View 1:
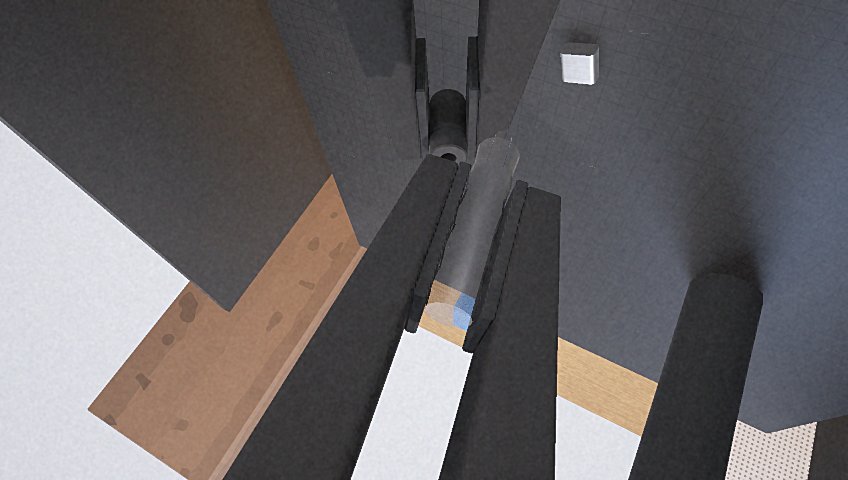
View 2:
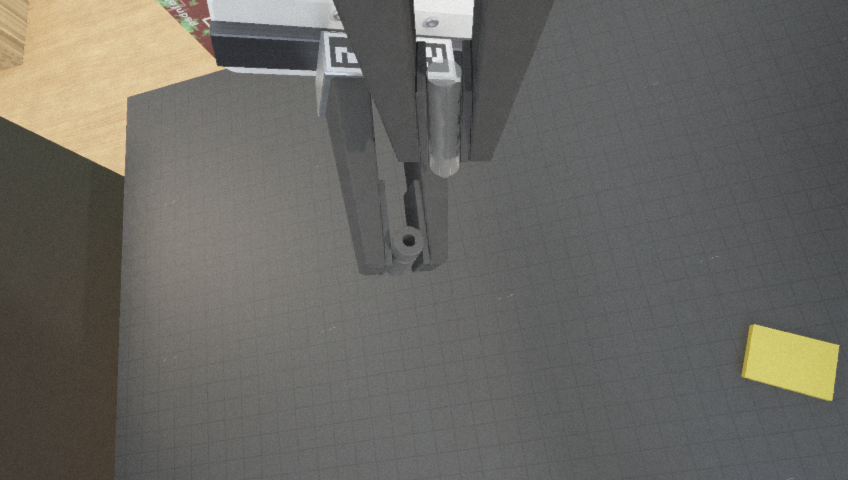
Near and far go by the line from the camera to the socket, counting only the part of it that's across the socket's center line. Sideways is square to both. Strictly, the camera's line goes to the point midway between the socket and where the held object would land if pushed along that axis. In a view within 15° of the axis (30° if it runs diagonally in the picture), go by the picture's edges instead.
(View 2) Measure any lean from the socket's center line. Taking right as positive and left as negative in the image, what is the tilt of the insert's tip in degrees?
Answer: 15°

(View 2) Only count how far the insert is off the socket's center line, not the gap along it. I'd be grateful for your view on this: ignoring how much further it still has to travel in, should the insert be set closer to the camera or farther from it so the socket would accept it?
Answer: closer
